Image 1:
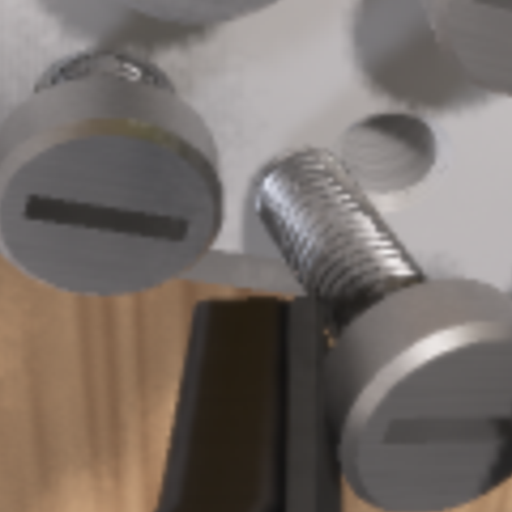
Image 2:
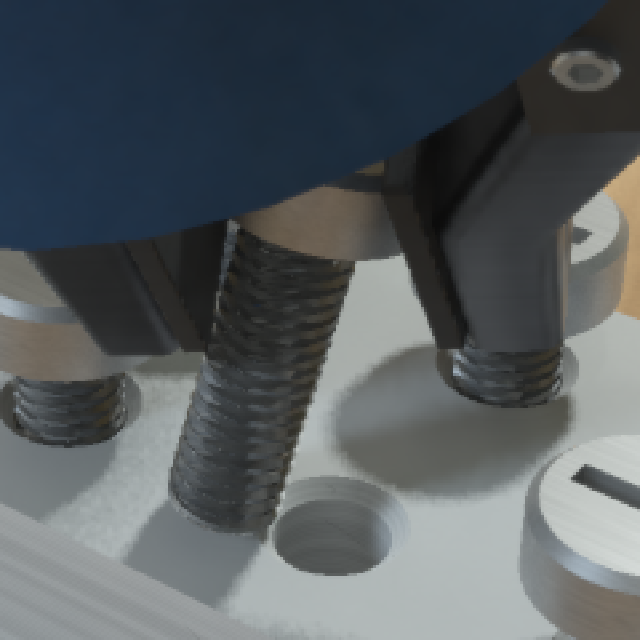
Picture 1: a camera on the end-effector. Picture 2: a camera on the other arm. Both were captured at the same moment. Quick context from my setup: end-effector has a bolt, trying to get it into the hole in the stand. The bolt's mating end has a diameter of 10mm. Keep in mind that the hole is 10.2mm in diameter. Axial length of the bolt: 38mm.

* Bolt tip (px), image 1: (300, 187)
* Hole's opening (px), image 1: (391, 162)
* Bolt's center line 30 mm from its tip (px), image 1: (418, 367)
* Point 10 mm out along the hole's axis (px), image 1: (410, 224)
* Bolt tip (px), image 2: (221, 501)
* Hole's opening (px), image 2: (332, 524)
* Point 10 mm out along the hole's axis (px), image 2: (336, 431)
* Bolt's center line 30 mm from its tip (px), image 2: (310, 203)
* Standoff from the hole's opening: 1 mm
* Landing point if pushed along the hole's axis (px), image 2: (221, 512)
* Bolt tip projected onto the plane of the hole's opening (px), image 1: (298, 180)
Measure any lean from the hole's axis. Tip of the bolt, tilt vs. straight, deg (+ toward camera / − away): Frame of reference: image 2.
2.7°
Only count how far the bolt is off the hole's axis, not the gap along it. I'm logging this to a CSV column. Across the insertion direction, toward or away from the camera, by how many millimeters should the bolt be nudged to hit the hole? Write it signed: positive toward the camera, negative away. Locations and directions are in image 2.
1
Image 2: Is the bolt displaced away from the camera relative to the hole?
Yes
